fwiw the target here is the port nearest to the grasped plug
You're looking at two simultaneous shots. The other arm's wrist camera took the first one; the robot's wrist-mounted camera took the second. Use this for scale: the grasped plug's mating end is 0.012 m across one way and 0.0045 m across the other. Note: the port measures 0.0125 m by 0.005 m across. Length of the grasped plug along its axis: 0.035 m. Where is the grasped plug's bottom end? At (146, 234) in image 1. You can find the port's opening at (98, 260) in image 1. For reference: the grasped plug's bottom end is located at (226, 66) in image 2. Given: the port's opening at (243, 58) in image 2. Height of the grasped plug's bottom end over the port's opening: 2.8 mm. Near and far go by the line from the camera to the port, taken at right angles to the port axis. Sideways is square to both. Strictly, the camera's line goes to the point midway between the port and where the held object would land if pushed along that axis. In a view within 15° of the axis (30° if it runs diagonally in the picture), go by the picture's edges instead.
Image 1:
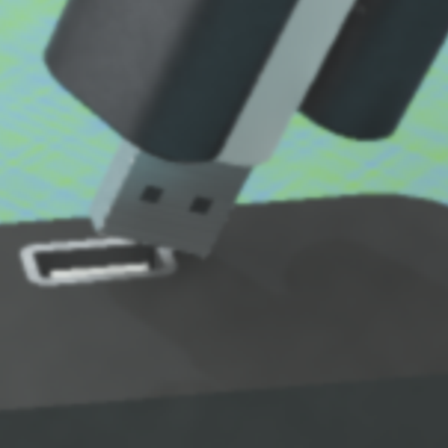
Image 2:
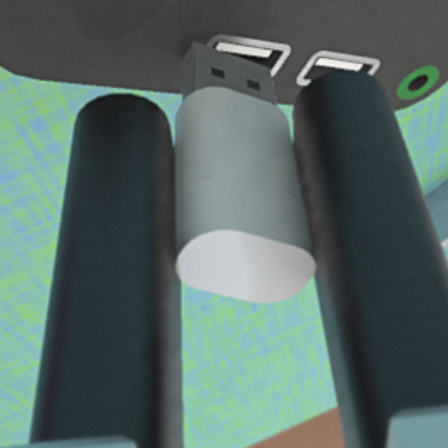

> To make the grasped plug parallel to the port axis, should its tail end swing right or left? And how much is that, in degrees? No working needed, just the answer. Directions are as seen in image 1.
20.0 degrees left
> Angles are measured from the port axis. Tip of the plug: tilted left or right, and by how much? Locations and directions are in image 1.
Left by 20.0°
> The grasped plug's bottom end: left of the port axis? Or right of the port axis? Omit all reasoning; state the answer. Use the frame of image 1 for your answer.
right
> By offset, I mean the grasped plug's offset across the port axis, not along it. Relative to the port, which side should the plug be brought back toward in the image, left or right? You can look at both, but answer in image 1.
Left
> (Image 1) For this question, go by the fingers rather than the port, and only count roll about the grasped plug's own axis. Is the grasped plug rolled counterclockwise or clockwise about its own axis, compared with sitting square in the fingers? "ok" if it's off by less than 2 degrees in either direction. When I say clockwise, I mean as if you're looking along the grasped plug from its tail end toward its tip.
clockwise
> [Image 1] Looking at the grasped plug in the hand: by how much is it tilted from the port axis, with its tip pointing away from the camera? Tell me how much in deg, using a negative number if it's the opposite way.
-4.6
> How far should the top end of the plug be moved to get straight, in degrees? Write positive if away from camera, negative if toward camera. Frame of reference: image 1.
-4.6°
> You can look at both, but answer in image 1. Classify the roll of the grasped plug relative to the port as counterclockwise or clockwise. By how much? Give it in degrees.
1.9 degrees counterclockwise
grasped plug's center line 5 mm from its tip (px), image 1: (167, 193)
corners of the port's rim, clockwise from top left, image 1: (31, 252), (155, 241), (166, 268), (40, 279)
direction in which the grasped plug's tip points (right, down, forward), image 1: [-0.28, 0.77, 0.58]
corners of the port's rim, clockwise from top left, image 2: (216, 40), (284, 50), (268, 74), (200, 66)
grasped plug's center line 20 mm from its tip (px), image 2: (235, 165)
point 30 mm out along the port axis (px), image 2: (335, 223)
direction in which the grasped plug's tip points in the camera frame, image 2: [-0.05, -0.67, 0.74]
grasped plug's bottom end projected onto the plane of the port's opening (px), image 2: (218, 52)
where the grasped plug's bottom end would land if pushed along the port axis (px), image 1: (145, 258)
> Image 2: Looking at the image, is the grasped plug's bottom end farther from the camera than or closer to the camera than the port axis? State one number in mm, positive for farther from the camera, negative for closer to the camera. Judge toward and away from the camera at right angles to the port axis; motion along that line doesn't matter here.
-4
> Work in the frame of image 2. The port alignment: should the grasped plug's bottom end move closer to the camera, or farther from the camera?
farther
